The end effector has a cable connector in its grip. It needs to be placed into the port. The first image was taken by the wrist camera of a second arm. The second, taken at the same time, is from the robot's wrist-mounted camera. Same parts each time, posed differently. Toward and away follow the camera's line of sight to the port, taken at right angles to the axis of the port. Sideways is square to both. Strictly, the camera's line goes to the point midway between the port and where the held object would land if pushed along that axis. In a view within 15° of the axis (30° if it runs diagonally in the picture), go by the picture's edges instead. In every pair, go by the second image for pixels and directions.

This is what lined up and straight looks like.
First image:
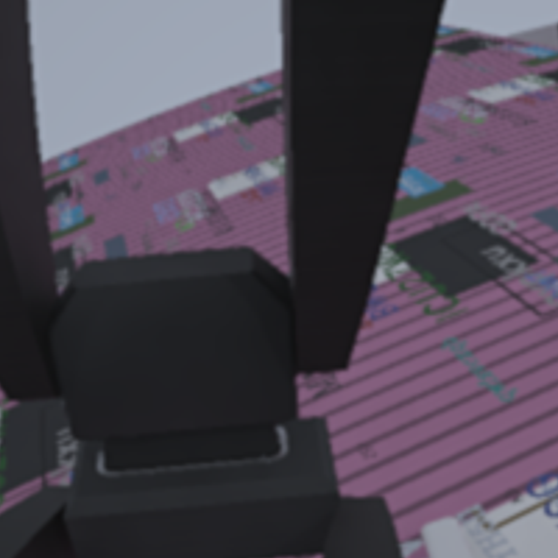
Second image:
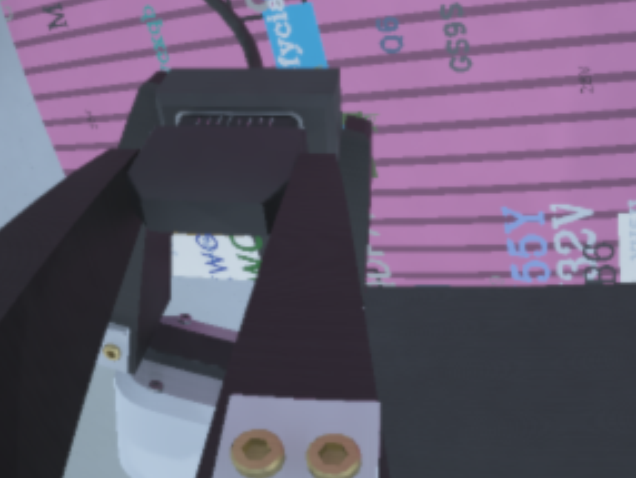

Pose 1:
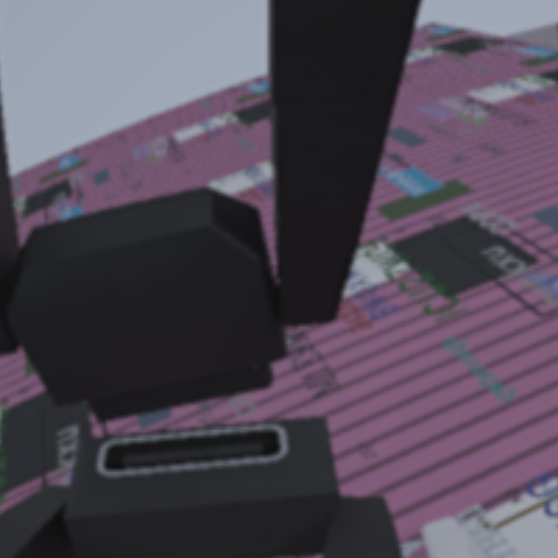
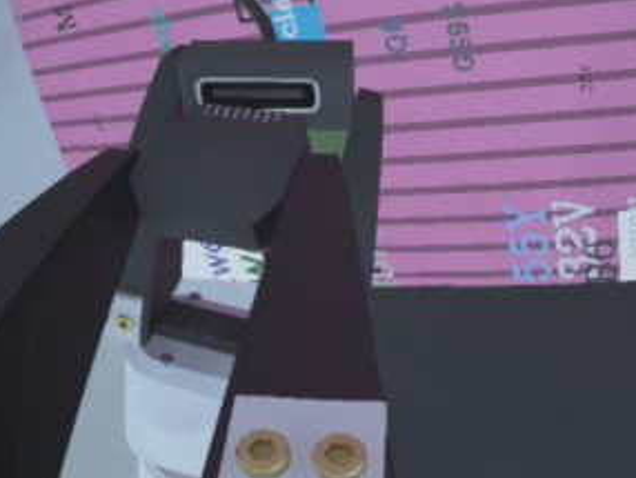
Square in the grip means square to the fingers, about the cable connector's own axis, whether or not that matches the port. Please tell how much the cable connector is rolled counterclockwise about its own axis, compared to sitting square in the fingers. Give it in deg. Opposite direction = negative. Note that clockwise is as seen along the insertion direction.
+1
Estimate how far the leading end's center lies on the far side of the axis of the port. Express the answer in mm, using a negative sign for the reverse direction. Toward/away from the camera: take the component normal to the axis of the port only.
-0.1
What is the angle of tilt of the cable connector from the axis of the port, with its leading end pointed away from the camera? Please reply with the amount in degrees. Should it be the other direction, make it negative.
-17
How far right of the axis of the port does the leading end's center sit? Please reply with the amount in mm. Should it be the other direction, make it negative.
+0.1
